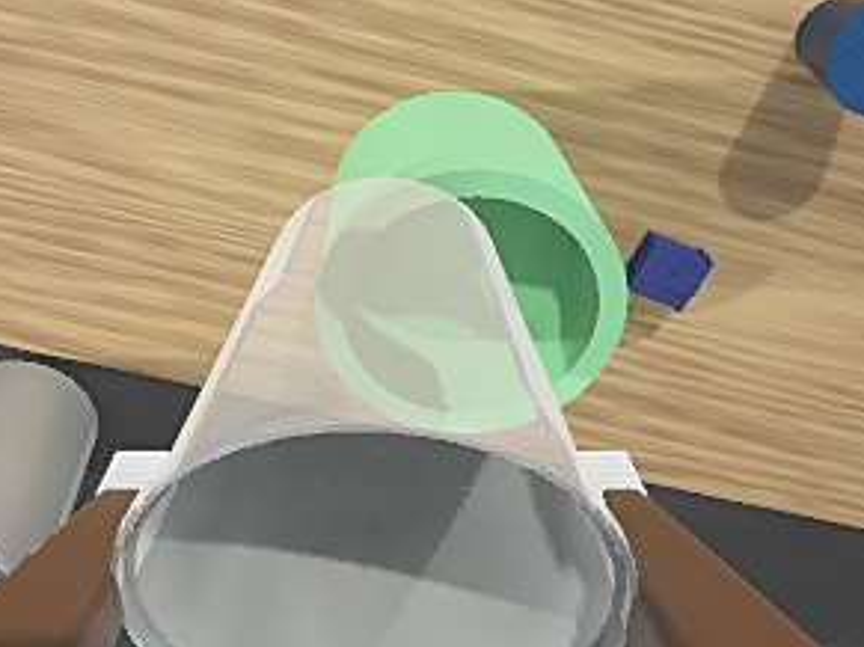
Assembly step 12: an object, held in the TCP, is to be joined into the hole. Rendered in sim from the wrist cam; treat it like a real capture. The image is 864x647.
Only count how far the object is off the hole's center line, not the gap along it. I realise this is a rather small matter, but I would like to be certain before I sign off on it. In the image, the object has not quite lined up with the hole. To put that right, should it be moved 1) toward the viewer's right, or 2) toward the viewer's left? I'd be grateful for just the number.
1
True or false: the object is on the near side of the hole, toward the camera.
True
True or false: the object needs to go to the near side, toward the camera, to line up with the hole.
False
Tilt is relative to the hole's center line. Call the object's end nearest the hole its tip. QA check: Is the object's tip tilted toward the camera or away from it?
The tip is tilted 5° toward the camera.
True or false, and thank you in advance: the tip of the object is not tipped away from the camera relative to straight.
True
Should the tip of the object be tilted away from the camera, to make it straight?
Yes
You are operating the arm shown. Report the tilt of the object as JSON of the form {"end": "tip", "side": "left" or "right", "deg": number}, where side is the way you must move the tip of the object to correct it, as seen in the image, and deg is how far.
{"end": "tip", "side": "left", "deg": 2}
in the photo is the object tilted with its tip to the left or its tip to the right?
right
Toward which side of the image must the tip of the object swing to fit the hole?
Left
